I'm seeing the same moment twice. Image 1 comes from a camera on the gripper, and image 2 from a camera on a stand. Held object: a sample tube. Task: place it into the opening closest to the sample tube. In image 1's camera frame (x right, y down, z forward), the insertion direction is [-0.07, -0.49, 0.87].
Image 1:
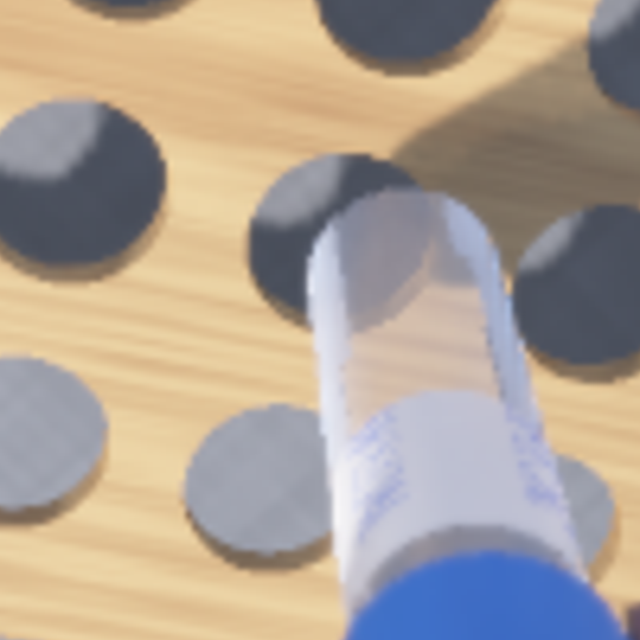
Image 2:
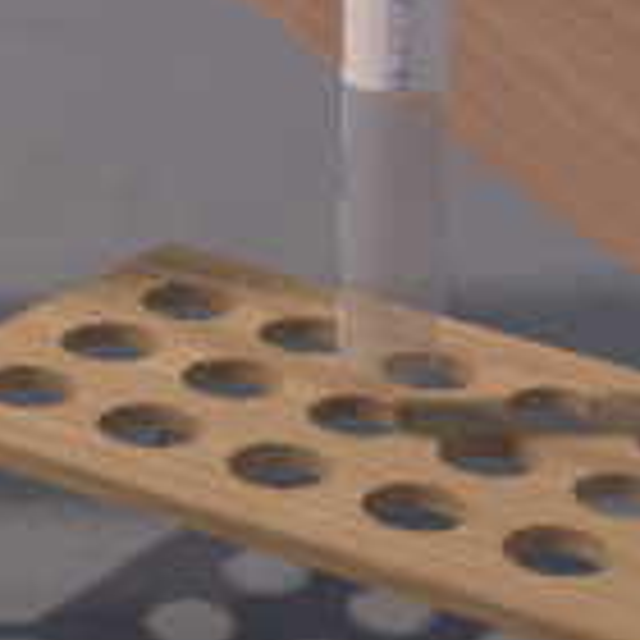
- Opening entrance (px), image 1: (342, 245)
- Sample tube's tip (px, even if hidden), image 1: (402, 275)
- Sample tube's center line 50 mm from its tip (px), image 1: (464, 594)
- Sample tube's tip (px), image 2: (388, 370)
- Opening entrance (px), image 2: (358, 416)
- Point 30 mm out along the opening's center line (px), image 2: (377, 190)
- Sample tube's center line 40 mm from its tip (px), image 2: (396, 55)
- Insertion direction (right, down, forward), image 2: [-0.10, 0.93, 0.35]
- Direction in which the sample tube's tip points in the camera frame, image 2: [-0.04, 0.96, 0.29]
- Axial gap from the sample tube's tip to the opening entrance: 0.0067 m
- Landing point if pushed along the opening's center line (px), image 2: (384, 419)
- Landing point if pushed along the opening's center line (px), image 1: (389, 237)
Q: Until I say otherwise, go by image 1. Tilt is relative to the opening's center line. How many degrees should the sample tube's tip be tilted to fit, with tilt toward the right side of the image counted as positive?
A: -3°
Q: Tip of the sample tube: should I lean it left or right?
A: Left.
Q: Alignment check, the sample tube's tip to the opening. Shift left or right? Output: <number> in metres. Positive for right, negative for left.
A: -0.0032
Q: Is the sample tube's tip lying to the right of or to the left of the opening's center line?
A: Right
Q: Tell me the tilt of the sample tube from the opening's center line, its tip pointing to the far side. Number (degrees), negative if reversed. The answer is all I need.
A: 4
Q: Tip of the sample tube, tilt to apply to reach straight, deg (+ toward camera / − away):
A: 4°
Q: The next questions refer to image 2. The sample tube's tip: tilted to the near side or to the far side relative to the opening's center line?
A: Near side
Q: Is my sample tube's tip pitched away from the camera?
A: No.
